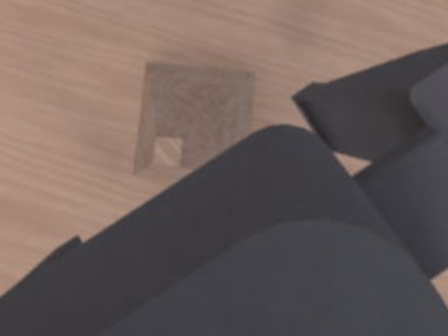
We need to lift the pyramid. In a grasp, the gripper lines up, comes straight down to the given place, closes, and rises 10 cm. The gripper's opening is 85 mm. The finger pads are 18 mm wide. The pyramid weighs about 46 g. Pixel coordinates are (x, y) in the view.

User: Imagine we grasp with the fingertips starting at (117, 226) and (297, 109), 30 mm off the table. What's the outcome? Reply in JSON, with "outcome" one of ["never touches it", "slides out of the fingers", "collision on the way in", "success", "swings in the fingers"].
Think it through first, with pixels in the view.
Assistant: Way in: clear.
The fingers overlap it by 38 mm from their tips.
They meet a corner or a slope.
That's too steep for friction to hold.
Answer: {"outcome": "slides out of the fingers"}
